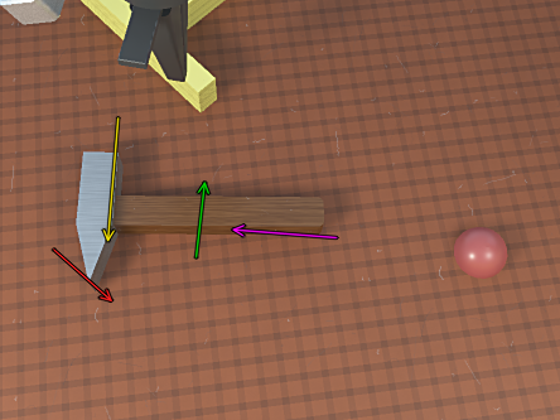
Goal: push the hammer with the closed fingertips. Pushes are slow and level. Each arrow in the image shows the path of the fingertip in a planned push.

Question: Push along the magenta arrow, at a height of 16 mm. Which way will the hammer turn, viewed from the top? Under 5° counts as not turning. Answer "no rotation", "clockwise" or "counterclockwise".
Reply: no rotation
